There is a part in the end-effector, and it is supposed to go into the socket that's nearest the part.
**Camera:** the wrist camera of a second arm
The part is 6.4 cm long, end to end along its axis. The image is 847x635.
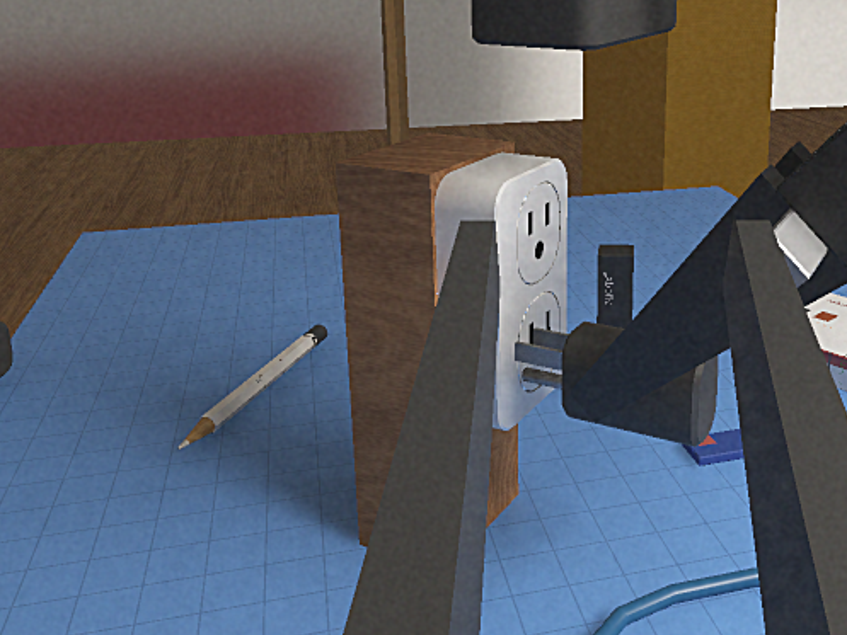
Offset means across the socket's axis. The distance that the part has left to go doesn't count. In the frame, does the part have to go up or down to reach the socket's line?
It has to go up in the frame.
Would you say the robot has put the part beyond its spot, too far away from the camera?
No
